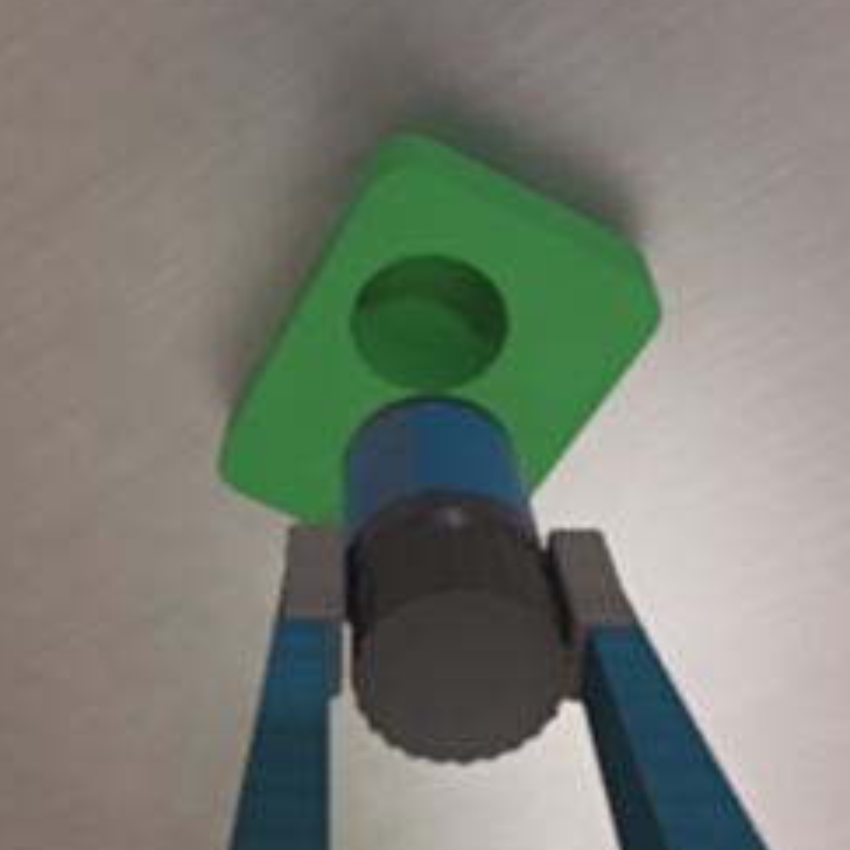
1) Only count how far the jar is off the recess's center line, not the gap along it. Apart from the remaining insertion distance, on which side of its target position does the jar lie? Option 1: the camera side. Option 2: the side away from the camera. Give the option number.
2
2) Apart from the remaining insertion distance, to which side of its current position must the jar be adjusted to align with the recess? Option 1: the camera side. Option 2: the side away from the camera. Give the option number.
1
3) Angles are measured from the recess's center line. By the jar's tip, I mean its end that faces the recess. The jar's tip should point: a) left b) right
b
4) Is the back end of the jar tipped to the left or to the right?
right
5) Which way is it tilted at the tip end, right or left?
left
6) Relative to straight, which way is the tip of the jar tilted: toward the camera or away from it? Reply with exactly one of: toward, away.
away
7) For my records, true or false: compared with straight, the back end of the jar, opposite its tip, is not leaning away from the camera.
True
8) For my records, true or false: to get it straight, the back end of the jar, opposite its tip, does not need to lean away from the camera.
False
